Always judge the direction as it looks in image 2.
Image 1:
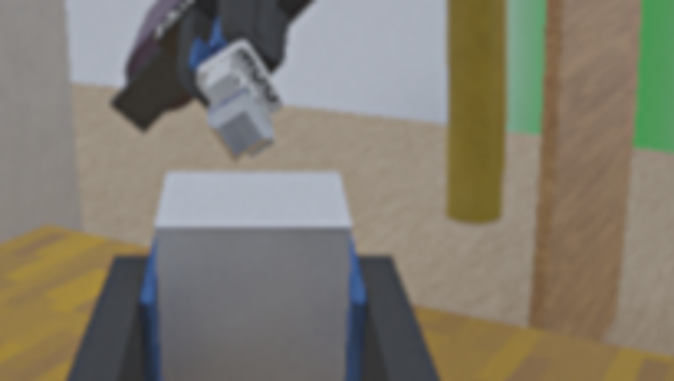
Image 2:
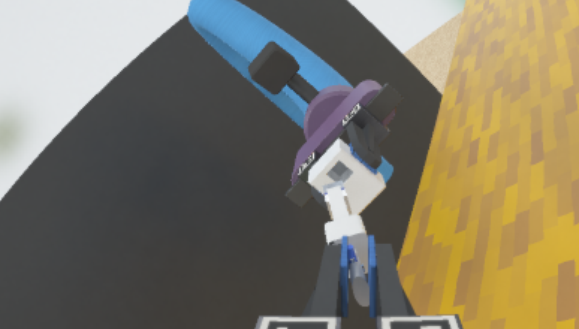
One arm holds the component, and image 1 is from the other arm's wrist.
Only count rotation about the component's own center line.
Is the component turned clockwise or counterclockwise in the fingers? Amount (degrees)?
counterclockwise, 13°
